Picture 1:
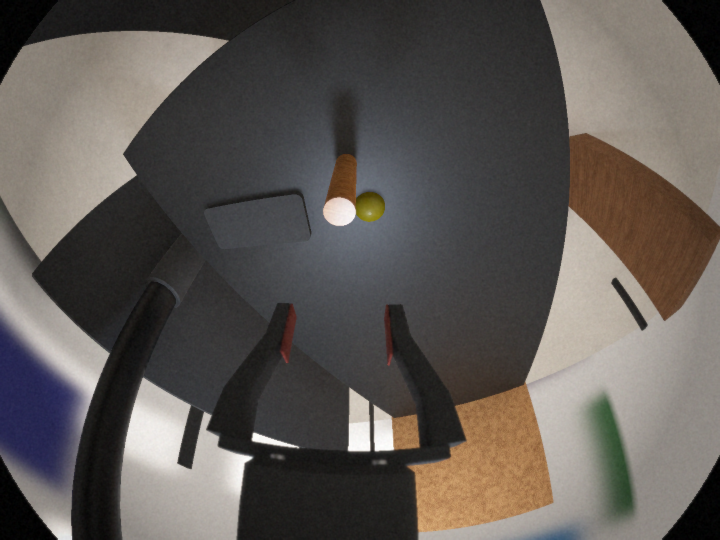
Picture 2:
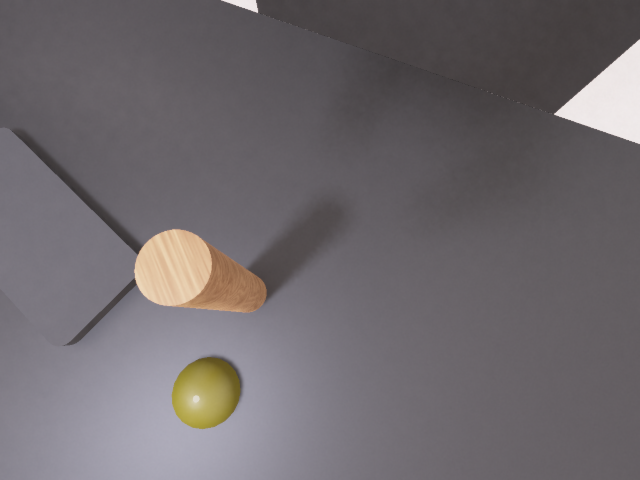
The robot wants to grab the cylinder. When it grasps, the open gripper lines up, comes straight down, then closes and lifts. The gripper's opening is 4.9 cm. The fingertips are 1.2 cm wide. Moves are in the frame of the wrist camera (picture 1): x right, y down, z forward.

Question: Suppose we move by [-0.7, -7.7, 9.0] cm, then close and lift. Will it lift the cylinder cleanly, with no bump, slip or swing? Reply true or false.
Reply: false

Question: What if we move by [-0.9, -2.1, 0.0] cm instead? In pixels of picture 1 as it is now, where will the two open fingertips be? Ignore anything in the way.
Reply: [279, 271] and [369, 271]

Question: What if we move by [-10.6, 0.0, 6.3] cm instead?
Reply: [203, 294] and [250, 296]

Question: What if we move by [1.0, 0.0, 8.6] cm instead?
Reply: [330, 295] and [386, 295]

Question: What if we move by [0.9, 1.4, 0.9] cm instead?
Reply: [314, 331] and [398, 332]

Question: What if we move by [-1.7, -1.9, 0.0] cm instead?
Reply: [266, 275] and [353, 276]

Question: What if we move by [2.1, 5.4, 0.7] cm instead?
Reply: [335, 395] and [414, 394]

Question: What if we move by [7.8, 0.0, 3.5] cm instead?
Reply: [422, 302] and [484, 300]

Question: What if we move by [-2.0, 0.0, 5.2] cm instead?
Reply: [287, 299] and [351, 300]
